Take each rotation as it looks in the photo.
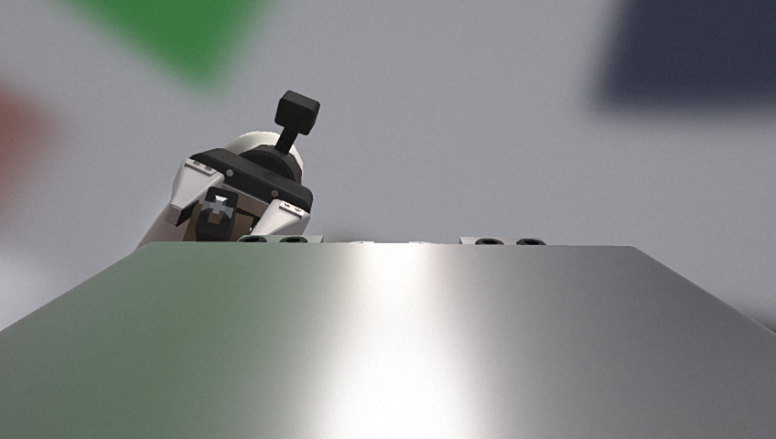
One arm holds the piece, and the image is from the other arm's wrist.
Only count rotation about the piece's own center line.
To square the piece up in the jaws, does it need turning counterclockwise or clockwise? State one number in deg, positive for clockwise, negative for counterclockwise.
+10
